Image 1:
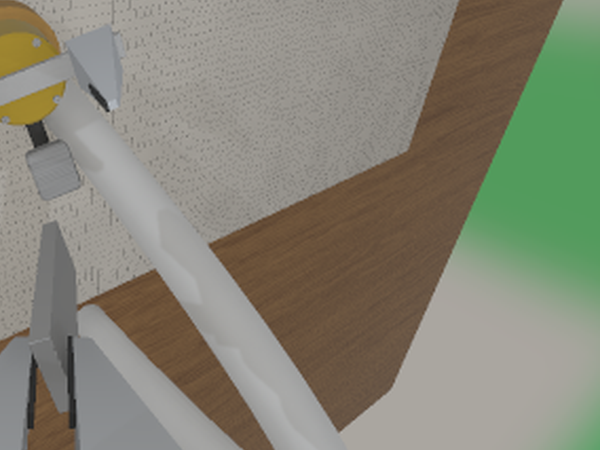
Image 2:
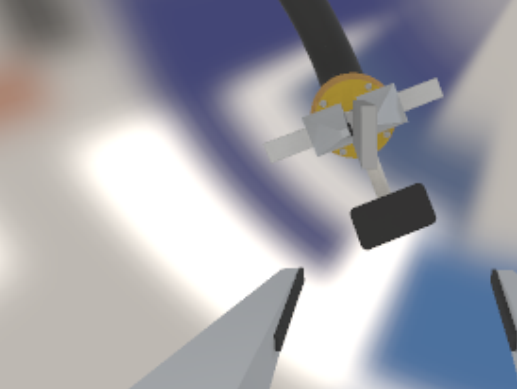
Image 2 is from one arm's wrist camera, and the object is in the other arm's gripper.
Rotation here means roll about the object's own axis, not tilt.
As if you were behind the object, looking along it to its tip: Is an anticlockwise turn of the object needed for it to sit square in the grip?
no

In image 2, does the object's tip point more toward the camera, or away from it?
toward

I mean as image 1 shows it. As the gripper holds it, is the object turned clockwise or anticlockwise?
anticlockwise

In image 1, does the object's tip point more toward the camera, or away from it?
away

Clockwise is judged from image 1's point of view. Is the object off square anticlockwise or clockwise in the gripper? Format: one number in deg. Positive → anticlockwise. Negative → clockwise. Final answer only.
21

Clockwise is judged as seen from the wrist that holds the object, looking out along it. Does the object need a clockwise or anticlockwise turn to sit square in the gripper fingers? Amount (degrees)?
clockwise, 21°
